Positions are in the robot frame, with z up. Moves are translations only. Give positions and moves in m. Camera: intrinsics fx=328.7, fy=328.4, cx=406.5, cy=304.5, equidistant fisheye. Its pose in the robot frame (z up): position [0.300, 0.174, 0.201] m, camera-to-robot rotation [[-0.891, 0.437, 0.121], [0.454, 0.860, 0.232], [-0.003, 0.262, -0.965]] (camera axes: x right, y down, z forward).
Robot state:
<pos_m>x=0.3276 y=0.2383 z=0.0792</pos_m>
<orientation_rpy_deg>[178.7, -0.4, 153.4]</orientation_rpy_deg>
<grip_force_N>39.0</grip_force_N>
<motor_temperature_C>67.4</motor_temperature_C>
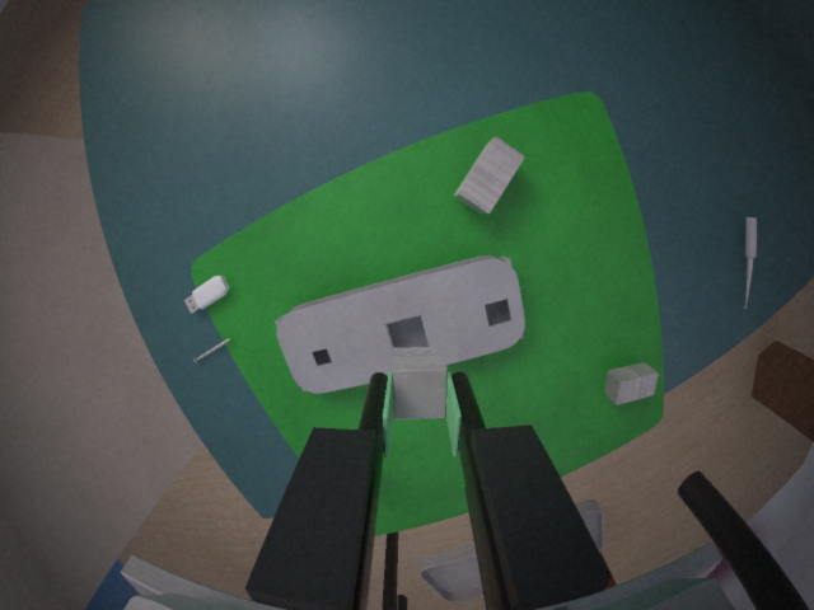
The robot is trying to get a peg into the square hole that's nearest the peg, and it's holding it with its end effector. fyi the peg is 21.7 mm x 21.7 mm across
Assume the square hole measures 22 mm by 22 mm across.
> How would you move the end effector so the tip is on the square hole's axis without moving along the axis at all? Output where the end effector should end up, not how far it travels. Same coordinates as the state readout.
x=0.3292 y=0.2346 z=0.0792
